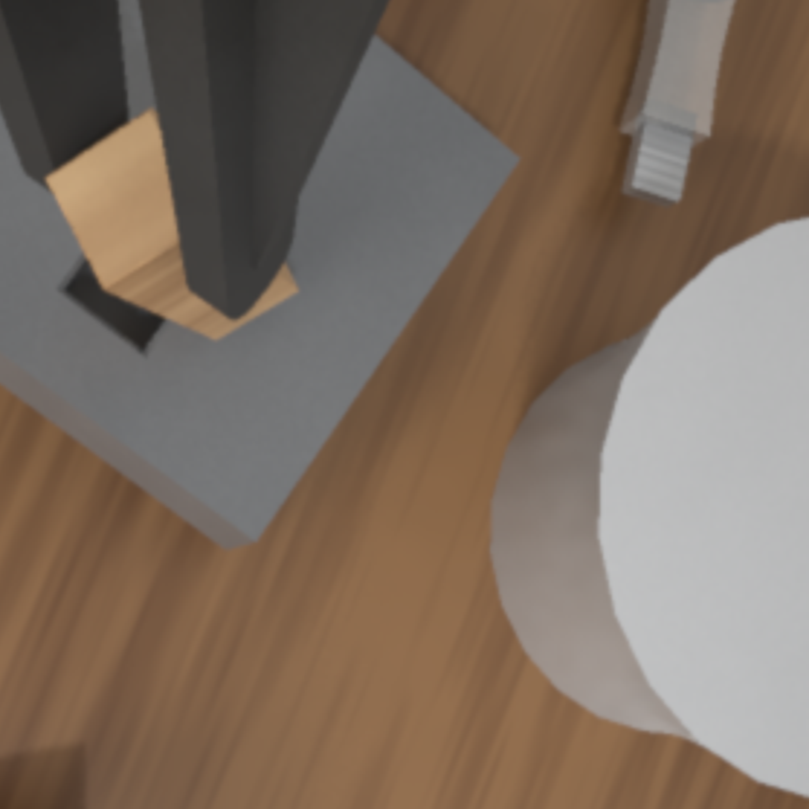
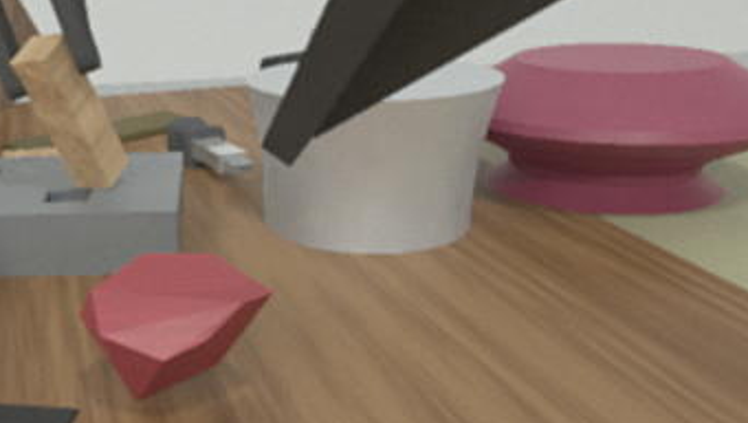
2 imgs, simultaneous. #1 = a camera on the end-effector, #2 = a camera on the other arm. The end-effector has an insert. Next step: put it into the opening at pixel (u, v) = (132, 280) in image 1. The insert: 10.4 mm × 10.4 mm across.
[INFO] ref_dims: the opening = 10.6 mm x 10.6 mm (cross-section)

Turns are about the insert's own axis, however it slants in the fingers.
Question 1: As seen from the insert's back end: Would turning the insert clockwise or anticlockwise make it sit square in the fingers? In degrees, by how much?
anticlockwise, 26.5 deg
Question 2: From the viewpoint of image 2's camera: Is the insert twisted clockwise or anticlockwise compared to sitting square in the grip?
clockwise
